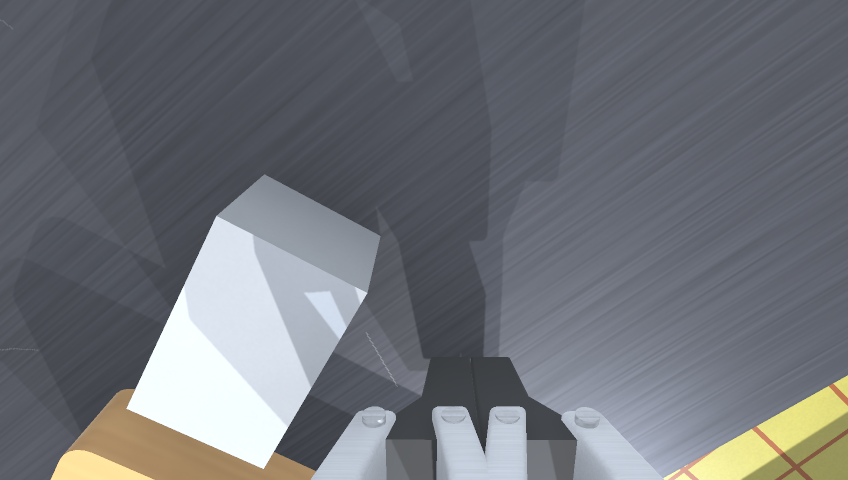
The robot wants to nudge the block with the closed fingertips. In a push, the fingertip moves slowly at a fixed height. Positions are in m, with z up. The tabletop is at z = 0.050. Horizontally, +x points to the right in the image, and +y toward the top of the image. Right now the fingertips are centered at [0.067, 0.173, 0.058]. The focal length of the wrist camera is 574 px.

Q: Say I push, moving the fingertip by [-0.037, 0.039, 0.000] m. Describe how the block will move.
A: It slides, and turns counterclockwise by about 30° (seen from above).
